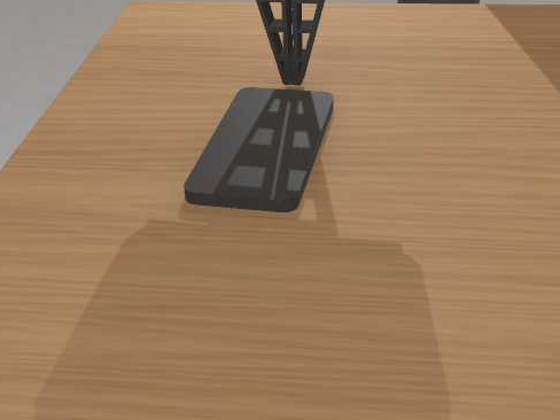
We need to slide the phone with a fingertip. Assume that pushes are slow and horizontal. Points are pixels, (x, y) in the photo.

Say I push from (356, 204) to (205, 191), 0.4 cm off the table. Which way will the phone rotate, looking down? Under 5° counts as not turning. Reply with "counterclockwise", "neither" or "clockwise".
clockwise
